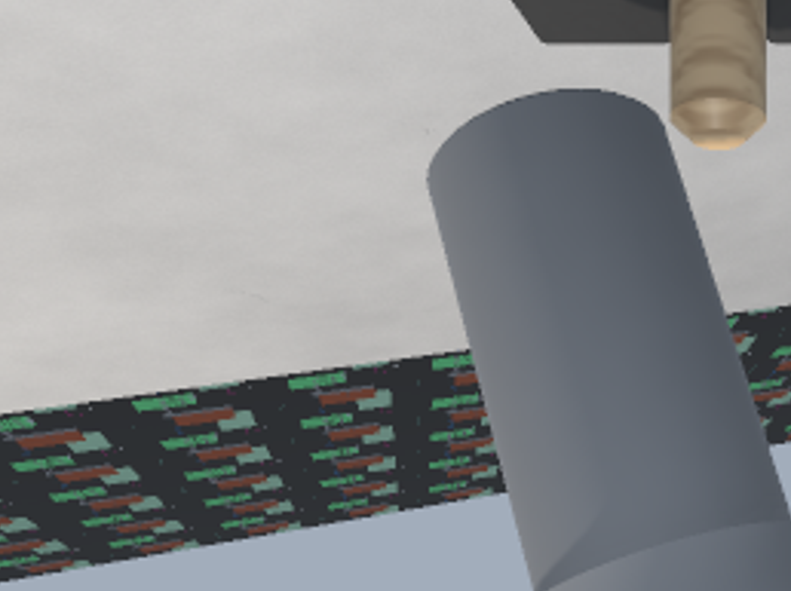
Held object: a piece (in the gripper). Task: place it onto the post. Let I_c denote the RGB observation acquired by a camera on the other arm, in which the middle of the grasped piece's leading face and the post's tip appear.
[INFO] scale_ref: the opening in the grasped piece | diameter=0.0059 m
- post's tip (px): (717, 139)
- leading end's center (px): (548, 158)
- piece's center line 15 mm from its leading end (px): (625, 421)
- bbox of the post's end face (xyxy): [690, 128, 744, 150]
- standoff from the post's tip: 3 mm
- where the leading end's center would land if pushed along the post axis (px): (549, 102)

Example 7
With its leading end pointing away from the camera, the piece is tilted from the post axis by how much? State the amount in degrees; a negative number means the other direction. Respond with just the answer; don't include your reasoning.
9

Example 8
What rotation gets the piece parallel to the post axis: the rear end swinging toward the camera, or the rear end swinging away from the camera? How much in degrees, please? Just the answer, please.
9 deg away

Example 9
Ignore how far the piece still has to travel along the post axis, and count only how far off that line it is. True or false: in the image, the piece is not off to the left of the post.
False

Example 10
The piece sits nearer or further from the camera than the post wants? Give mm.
Nearer, 4 mm.

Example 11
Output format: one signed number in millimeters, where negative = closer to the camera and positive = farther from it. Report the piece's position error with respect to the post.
-4

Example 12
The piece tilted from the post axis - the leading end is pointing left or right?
left

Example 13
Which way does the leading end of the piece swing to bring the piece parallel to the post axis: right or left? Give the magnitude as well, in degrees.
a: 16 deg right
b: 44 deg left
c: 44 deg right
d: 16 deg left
a
